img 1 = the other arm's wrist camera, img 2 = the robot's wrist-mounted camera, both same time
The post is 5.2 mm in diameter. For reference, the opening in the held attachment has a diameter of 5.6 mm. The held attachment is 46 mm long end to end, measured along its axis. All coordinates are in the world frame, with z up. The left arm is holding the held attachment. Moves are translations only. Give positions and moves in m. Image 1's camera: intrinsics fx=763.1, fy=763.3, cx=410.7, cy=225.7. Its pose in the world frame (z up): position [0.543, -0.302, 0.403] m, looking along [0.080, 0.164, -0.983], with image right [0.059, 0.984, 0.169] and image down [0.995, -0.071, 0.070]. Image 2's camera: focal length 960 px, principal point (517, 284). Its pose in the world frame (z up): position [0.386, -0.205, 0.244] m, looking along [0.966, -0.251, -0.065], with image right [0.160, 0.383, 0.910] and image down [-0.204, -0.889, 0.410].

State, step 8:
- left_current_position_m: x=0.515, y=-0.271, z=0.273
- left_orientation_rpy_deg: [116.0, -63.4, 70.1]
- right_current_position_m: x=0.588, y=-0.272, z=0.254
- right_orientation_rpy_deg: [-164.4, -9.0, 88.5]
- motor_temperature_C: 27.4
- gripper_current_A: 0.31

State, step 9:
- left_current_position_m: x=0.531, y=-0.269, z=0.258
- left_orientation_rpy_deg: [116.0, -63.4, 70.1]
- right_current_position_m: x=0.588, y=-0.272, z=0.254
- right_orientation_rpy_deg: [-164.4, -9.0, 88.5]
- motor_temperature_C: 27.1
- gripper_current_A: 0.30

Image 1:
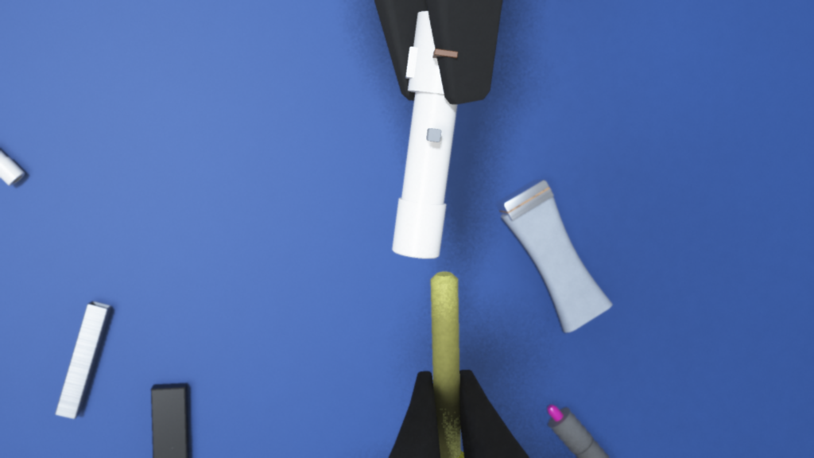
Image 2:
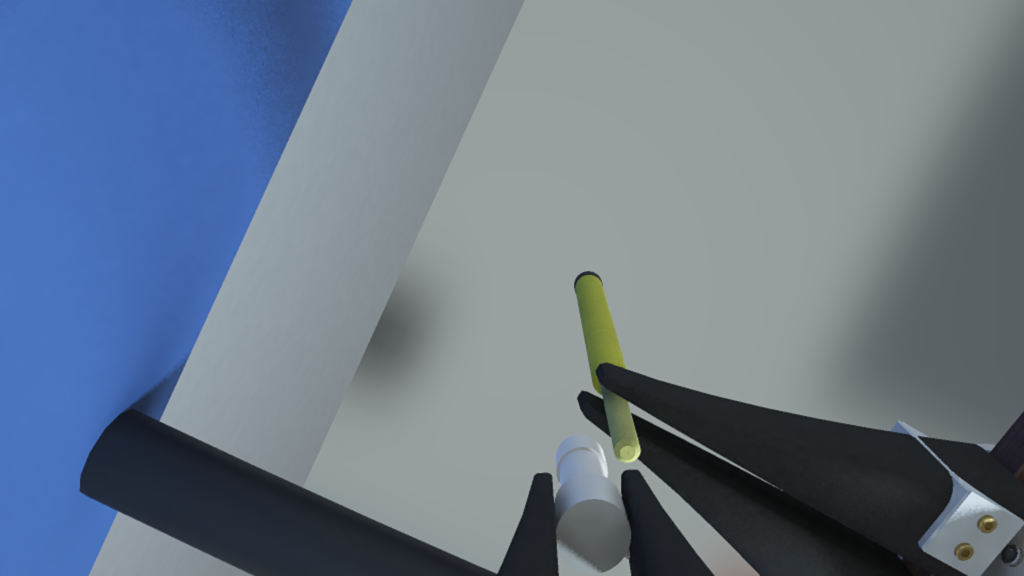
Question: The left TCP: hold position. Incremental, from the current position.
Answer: x=0.000, y=0.000, z=0.000
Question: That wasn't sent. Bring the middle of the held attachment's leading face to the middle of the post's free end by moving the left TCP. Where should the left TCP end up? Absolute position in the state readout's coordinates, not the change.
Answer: x=0.534, y=-0.265, z=0.266
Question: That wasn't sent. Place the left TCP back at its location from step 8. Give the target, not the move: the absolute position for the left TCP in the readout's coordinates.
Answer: x=0.515, y=-0.271, z=0.273
